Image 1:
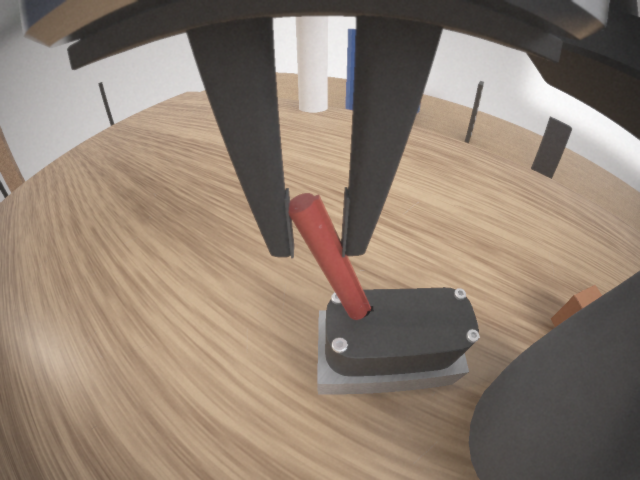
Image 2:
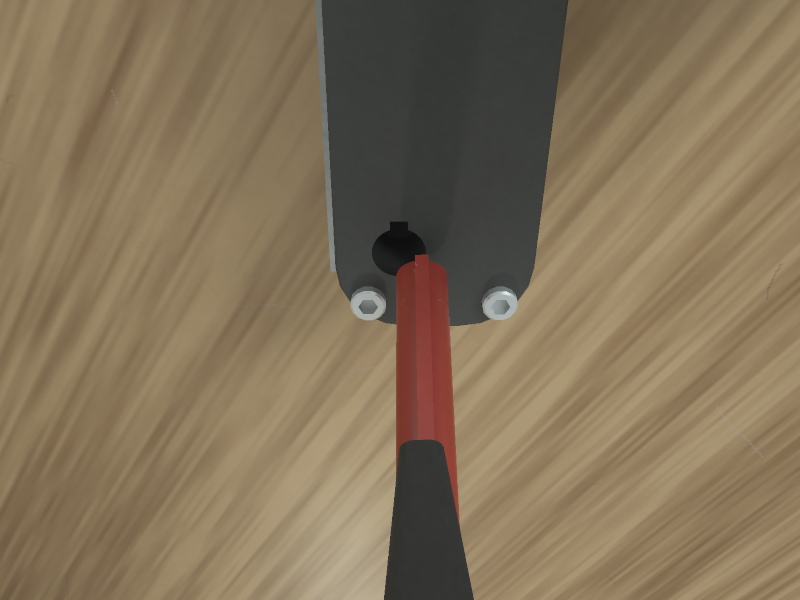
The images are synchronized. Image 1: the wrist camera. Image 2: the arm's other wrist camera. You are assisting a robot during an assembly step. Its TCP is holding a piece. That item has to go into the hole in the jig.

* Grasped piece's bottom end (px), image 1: [357, 311]
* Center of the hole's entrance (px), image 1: [360, 308]
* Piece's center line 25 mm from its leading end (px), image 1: [339, 276]
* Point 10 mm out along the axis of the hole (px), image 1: [363, 296]
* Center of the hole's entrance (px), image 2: [398, 252]
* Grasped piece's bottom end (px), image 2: [421, 276]
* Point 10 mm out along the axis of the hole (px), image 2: [399, 284]
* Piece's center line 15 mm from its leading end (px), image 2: [423, 354]
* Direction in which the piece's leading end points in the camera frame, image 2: [0.00, -0.81, 0.59]
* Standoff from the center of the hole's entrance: 0.44 cm
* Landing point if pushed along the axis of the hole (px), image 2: [420, 262]
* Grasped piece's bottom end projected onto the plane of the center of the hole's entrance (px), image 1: [356, 316]

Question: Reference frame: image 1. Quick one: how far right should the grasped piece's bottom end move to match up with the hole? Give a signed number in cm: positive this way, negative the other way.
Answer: 0.09

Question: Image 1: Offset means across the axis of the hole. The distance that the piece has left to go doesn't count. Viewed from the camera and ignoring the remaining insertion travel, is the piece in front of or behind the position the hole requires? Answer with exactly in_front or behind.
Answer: in_front

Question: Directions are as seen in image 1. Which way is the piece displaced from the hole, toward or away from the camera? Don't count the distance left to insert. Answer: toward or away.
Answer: toward

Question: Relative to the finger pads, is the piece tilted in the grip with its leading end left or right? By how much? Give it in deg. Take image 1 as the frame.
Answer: 20.6° right

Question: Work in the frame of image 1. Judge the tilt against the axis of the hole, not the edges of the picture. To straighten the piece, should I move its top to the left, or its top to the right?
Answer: Top to the right

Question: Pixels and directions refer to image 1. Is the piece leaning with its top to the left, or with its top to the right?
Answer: Top to the left
